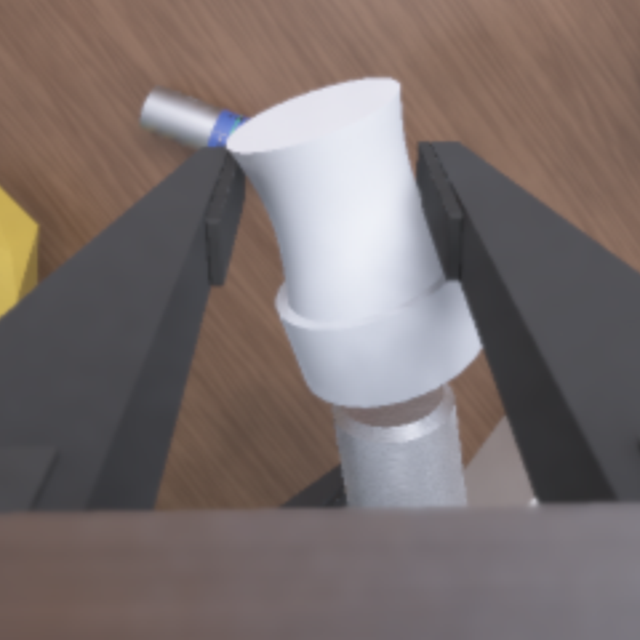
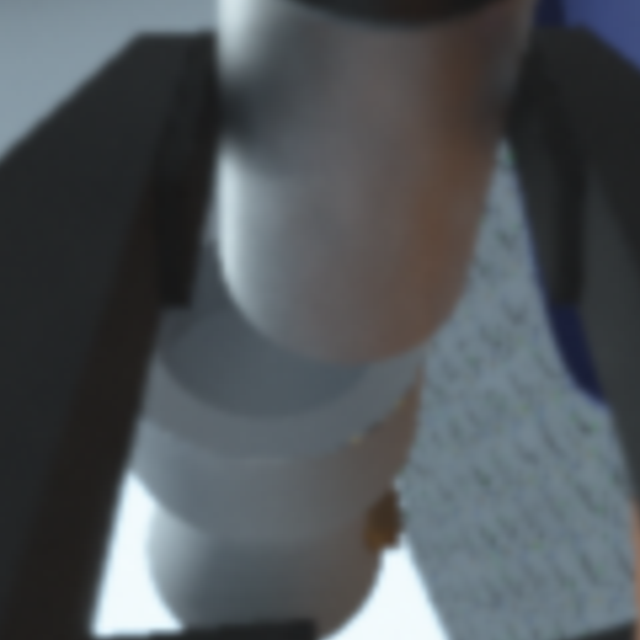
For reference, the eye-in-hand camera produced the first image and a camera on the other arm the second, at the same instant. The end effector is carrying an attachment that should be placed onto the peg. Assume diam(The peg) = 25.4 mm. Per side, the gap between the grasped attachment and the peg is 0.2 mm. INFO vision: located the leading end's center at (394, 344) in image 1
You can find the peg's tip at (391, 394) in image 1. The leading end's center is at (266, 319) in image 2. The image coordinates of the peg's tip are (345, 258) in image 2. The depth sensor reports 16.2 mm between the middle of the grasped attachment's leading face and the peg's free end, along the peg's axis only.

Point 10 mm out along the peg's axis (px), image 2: (340, 303)
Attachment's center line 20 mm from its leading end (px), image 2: (266, 420)
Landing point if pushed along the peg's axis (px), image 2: (268, 248)
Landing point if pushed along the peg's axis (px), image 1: (403, 416)
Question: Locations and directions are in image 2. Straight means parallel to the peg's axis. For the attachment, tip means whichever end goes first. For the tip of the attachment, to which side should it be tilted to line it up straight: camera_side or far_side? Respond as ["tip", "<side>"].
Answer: ["tip", "camera_side"]
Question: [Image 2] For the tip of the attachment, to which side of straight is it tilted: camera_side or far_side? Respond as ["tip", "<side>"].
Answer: ["tip", "far_side"]
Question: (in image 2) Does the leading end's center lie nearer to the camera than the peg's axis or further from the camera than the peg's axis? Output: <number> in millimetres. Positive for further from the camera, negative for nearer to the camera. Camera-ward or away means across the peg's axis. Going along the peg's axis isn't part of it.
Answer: +0.6
